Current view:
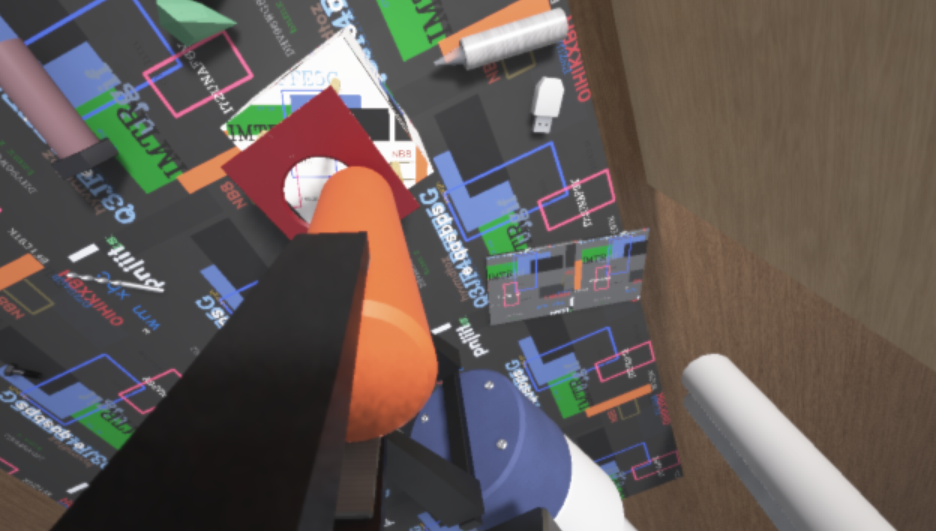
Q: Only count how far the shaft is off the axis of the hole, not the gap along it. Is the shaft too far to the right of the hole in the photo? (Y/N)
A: Y
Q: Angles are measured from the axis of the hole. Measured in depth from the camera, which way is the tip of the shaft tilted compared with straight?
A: Away from the camera
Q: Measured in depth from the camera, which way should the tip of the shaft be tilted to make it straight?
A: Toward the camera
